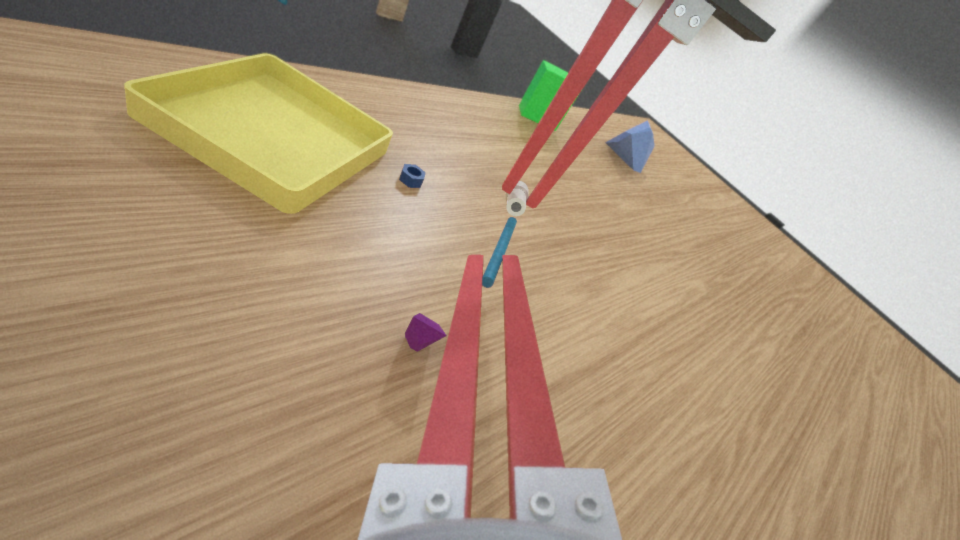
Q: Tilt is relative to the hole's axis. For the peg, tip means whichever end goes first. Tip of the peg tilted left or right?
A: Right
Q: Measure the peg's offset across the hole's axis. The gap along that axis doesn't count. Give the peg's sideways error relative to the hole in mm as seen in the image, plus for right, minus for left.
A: -1.5 mm
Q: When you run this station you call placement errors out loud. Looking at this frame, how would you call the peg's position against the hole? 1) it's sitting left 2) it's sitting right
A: 1
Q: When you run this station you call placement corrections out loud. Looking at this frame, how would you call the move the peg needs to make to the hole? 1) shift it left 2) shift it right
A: 2
